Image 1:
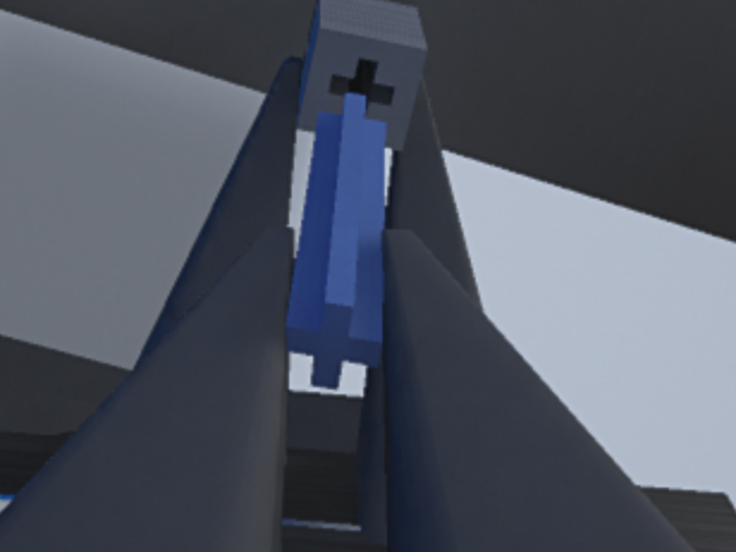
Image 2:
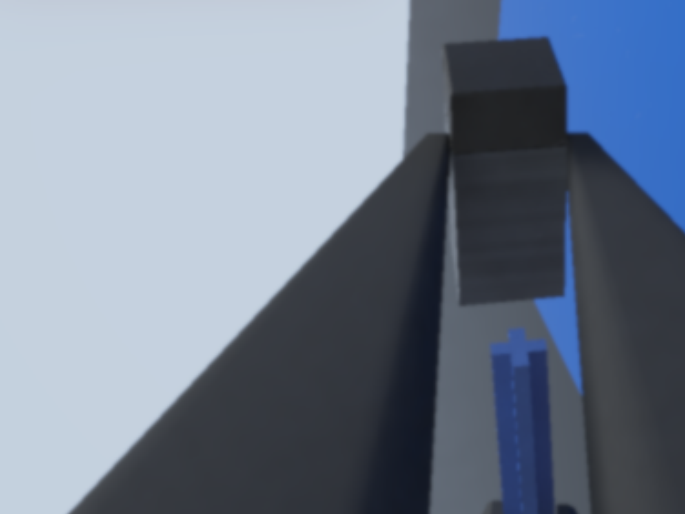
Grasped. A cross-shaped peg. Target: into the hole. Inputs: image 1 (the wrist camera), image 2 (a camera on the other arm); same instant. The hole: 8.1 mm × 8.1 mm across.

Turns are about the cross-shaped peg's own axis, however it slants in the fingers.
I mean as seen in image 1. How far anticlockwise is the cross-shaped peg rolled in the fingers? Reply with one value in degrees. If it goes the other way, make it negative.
-9
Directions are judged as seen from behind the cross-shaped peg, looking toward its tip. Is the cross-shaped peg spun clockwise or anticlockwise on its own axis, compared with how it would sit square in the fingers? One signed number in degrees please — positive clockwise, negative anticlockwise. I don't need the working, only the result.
9
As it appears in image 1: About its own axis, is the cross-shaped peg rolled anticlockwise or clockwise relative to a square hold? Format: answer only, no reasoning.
clockwise
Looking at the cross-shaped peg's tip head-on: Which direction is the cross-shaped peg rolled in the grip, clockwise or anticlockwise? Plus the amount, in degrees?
9 degrees anticlockwise
